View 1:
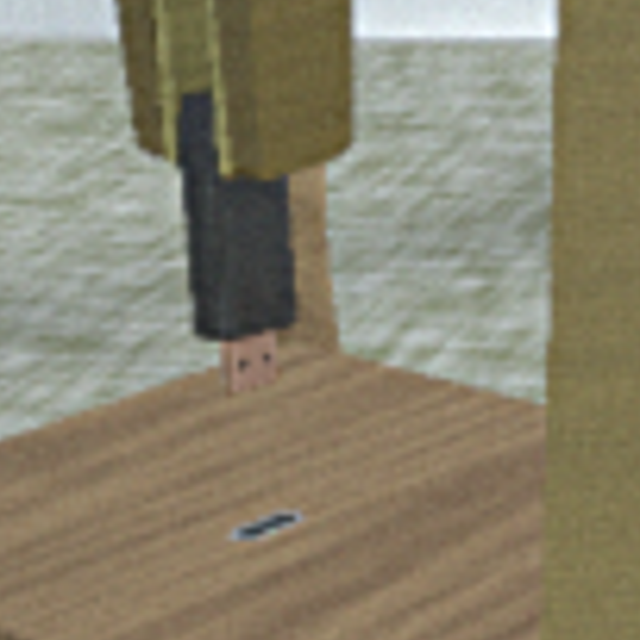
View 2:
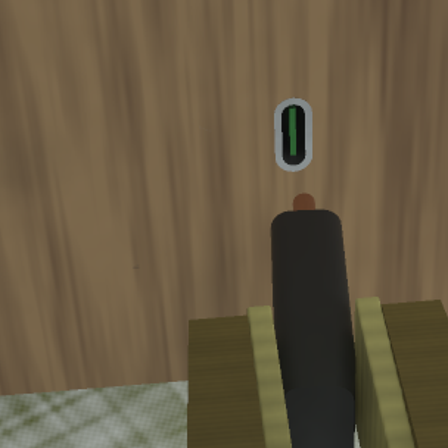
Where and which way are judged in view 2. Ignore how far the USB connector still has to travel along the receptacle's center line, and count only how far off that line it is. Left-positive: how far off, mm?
0.7 mm
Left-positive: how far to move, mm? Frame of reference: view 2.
-0.7 mm
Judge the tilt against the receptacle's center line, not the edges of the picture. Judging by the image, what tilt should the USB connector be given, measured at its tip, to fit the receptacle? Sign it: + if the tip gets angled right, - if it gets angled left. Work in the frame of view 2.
-4°
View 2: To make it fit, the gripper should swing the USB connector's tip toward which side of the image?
Left
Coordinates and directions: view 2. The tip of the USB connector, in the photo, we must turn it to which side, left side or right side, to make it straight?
left
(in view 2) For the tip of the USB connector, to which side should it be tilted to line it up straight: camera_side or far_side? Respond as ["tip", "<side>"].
["tip", "camera_side"]
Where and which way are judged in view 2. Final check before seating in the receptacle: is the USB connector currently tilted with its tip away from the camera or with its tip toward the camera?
It is tilted with its tip 4° away from the camera.
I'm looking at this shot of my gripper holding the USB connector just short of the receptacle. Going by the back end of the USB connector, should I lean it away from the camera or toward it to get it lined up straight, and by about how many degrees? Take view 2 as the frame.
Away from the camera, 4°
